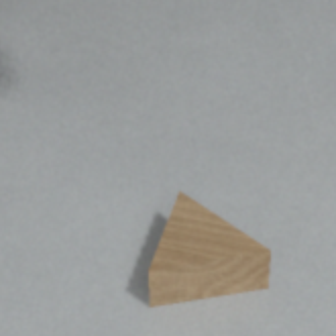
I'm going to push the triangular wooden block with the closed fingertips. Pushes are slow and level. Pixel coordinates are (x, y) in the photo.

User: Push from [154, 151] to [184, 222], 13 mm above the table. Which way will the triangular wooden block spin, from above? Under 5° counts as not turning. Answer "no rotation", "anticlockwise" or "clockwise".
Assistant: no rotation
